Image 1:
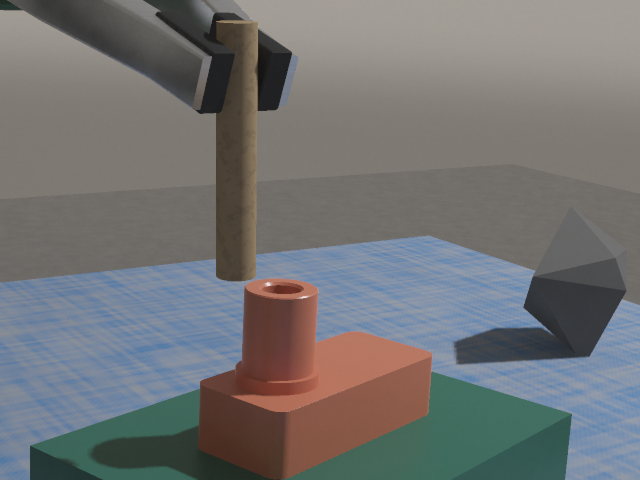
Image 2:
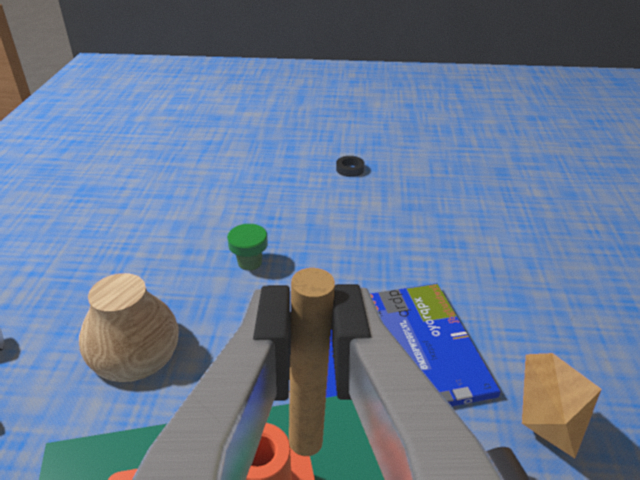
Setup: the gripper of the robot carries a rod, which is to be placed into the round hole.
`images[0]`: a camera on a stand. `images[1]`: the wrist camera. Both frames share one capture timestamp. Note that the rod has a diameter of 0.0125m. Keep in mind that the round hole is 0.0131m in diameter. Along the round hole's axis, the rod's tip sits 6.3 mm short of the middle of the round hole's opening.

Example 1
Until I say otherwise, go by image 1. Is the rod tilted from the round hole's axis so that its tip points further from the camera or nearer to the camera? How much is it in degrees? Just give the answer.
1° further
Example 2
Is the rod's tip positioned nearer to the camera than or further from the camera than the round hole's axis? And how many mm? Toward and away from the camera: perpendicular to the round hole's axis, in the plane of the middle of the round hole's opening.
11 mm nearer
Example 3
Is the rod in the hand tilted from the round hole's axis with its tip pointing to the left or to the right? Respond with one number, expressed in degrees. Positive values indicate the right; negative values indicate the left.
2
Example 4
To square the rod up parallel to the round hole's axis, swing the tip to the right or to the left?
left
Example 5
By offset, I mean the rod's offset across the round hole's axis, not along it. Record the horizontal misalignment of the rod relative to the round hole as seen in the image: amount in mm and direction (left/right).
15 mm left
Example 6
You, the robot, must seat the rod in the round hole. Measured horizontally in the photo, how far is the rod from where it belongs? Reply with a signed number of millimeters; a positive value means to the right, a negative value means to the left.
-15 mm
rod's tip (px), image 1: (235, 275)
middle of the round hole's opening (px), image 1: (281, 287)
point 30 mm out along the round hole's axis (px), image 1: (285, 198)
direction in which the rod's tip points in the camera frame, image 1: [-0.02, 0.97, 0.25]
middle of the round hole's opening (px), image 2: (258, 449)
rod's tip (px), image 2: (305, 441)
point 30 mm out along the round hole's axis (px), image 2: (253, 400)
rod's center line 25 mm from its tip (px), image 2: (307, 399)
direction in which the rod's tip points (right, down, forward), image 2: [-0.03, 0.79, 0.61]
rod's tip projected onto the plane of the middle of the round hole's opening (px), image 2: (306, 450)
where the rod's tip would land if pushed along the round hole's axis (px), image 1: (235, 295)
